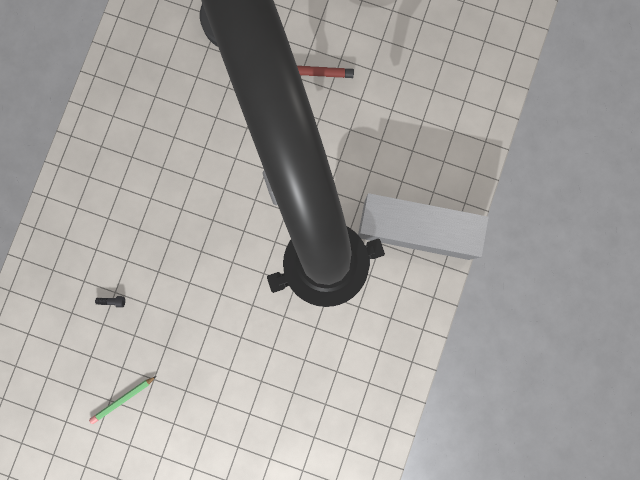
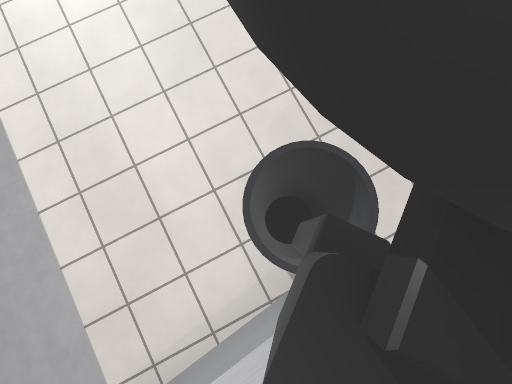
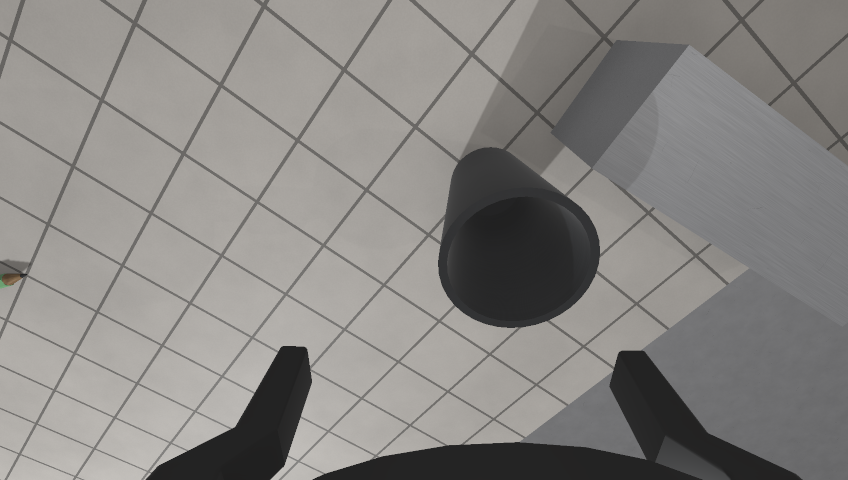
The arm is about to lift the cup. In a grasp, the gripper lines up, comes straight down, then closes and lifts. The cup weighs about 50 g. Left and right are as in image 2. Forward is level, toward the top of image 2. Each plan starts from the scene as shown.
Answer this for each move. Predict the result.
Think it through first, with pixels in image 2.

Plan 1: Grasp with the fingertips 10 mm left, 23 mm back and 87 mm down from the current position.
Open fingertips: (270, 280) and (327, 148)
Their height above the table: 61 mm
Way in: clear.
The fingers overlap it by 31 mm from their tips.
Width at the pads: 59 mm
Once gripped, the pads press on it about 5° from head-on.
Weight: about 50 g
Center of mass: (296, 214), 1 mm horizontally from the middle of where it's gripped
The pads can hold that.
Answer: It's held firmly, and lifts cleanly.

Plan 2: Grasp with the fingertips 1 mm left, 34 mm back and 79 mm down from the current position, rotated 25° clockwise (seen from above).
Open fingertips: (262, 283) and (376, 181)
Their height above the table: 69 mm
Way in: clear.
The fingers overlap it by 23 mm from their tips.
Width at the pads: 58 mm
Once gripped, the pads press on it about 20° from head-on.
Weight: about 50 g
Center of mass: (296, 214), 15 mm horizontally from the middle of where it's gripped
The pads can hold that.
Answer: It's held firmly, and lifts cleanly.

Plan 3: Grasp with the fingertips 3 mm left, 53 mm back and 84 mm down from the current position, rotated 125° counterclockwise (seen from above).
Open fingertips: (240, 280) and (390, 252)
Their height above the table: 65 mm
Way in: clear.
The fingers overlap it by 28 mm from their tips.
They meet a corner or a slope.
That's too steep for friction to hold.
Answer: It slips out as the fingers close.

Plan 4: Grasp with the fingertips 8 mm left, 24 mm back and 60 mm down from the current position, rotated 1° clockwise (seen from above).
Open fingertips: (277, 289) and (346, 132)
Their height above the table: 88 mm
Way in: clear.
The fingers overlap it by 4 mm from their tips.
Width at the pads: 61 mm
Once gripped, the pads press on it head-on.
Weight: about 50 g
Center of mass: (296, 214), 3 mm horizontally from the middle of where it's gripped
The pads can hold that.
Answer: It's held firmly, and lifts cleanly.

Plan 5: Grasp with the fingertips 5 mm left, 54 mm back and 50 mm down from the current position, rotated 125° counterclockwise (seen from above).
Open fingertips: (231, 296) and (423, 259)
Their height above the table: 99 mm
Way in: clear.
Between the pads: nothing. They close 6 mm short of it.
Answer: The fingers miss it, and close on air.

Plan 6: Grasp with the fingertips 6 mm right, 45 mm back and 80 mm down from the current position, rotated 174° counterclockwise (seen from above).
Open fingertips: (297, 323) and (369, 186)
Their height above the table: 68 mm
Way in: clear.
The fingers overlap it by 24 mm from their tips.
They only catch its edge, so the first finger pushes it aside.
Answer: A finger catches its edge, and pushes it aside.
